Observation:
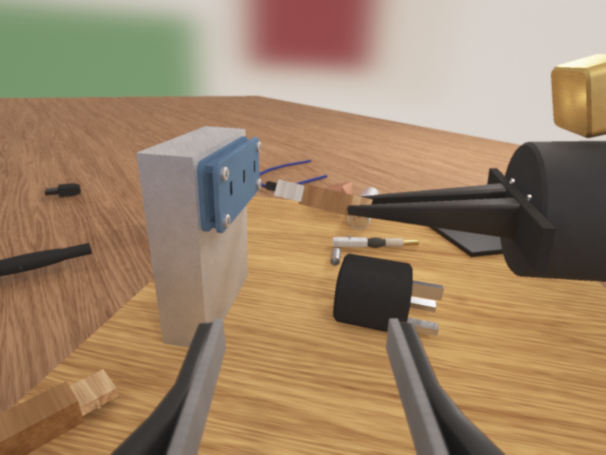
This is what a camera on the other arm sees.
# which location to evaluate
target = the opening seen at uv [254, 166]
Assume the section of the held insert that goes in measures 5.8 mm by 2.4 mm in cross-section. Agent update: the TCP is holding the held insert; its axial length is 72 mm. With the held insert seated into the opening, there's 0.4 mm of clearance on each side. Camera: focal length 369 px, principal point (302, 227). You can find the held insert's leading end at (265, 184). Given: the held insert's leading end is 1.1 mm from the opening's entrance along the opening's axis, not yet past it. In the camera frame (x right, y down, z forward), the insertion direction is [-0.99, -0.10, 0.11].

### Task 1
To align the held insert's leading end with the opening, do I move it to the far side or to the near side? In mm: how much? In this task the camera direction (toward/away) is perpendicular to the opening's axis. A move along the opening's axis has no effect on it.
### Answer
Unclear from this view: probably between 32.0 mm to the near side and 22.0 mm to the near side. I'd look again from closer, or from another side.
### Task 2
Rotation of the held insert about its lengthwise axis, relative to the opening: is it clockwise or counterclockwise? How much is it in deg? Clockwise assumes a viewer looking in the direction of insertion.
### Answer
Can't tell exactly from this view: probably between 57.0° clockwise and 5.0° clockwise. I'd look again from closer, or from another side.
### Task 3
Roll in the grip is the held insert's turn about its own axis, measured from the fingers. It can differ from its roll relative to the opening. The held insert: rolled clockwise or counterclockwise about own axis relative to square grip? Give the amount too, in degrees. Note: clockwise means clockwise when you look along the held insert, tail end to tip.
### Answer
Unclear from this view: somewhere between 65.0° clockwise and 13.0° clockwise. I'd look again from closer, or from another side.
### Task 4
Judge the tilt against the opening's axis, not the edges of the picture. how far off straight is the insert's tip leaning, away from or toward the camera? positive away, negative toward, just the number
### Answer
-14.5°
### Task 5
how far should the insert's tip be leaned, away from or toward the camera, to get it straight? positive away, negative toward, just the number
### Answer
+14.5°
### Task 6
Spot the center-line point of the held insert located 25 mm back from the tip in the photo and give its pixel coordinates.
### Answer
(302, 193)
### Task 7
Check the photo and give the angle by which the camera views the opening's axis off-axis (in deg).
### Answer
75.3
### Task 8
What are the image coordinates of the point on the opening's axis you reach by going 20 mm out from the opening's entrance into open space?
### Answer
(288, 169)
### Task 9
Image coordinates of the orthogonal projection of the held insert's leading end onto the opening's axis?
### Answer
(256, 166)
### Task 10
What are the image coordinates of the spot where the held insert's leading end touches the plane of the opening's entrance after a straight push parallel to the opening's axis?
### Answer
(263, 184)
